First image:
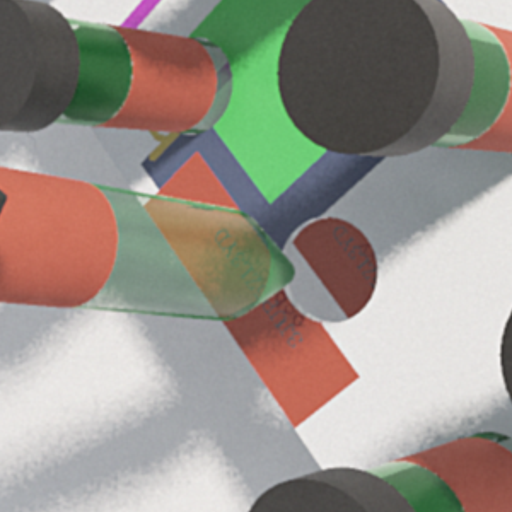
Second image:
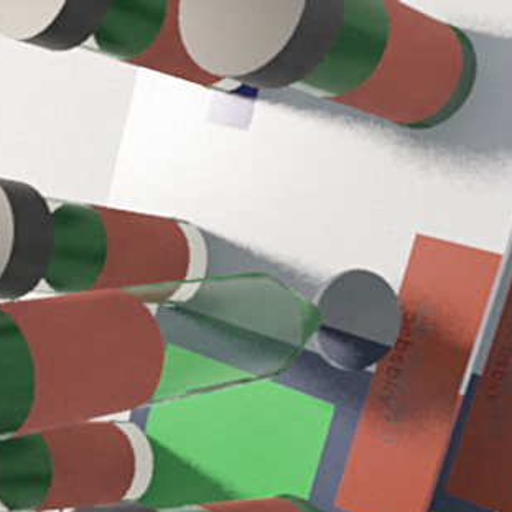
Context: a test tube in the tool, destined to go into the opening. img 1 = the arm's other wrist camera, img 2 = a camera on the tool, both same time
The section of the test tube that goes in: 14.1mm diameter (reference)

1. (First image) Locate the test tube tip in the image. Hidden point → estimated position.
(283, 272)
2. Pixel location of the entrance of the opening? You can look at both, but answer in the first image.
(327, 270)
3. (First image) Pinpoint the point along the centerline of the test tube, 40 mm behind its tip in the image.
(68, 243)
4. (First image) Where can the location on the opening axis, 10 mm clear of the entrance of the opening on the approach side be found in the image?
(290, 273)
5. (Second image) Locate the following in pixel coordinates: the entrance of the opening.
(353, 319)
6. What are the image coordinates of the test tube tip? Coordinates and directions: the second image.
(311, 316)
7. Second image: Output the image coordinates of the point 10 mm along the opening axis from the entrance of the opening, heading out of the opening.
(317, 316)
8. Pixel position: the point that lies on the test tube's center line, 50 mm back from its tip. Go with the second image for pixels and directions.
(53, 361)
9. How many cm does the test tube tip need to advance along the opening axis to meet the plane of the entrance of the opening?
1.15 cm
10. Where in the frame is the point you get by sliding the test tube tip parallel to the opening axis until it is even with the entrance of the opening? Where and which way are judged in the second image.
(353, 320)
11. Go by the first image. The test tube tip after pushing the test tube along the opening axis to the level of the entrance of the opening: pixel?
(326, 269)
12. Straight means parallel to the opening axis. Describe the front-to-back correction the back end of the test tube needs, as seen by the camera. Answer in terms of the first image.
Leaning toward the camera
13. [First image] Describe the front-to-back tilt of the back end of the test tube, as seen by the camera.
Leaning away from the camera
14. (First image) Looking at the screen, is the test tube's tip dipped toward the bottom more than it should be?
Yes
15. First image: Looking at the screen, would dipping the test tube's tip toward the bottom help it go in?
No
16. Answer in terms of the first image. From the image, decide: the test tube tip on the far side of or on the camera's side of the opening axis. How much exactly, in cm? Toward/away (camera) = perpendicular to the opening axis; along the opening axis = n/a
Far side, 0.01 cm
